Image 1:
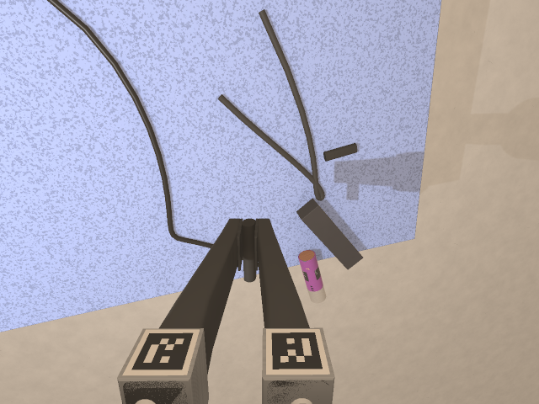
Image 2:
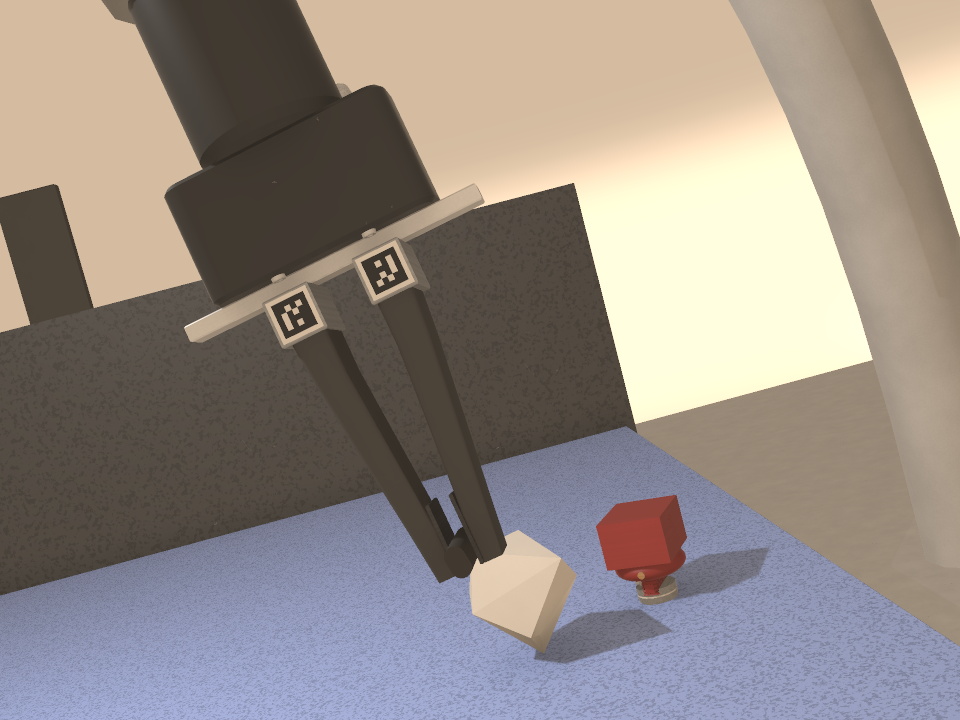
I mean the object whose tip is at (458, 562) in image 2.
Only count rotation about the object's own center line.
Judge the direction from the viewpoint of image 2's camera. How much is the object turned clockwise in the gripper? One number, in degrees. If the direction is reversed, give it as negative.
-8
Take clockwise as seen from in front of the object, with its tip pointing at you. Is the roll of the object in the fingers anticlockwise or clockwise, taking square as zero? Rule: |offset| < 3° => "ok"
Anticlockwise
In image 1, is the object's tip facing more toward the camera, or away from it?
Away
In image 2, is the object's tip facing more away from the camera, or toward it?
Toward
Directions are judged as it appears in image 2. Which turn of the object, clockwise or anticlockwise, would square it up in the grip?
Clockwise
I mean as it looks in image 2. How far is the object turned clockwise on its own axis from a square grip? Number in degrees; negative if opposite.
-8
